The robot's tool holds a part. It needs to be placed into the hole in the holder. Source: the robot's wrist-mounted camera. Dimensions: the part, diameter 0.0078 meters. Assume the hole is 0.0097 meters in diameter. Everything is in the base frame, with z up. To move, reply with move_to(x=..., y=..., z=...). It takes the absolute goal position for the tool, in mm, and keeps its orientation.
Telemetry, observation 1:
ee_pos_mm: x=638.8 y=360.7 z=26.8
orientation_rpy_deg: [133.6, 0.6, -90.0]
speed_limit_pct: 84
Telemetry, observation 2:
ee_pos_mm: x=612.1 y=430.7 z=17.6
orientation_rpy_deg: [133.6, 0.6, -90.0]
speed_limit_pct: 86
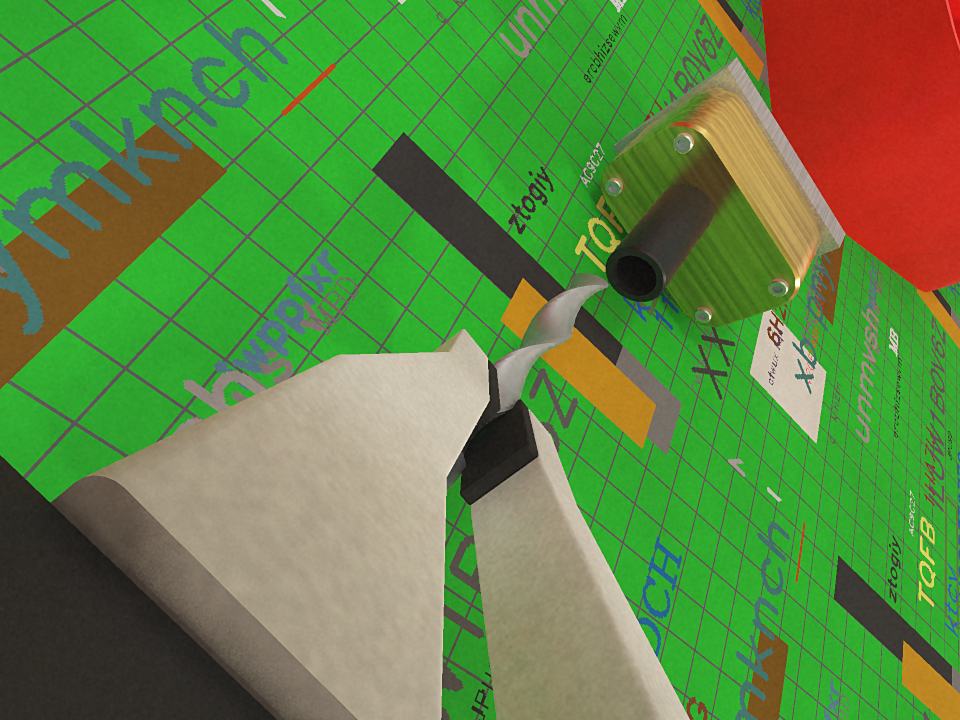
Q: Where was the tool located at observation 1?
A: x=638.8 y=360.7 z=26.8
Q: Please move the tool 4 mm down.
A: move_to(x=612.1, y=430.7, z=13.6)
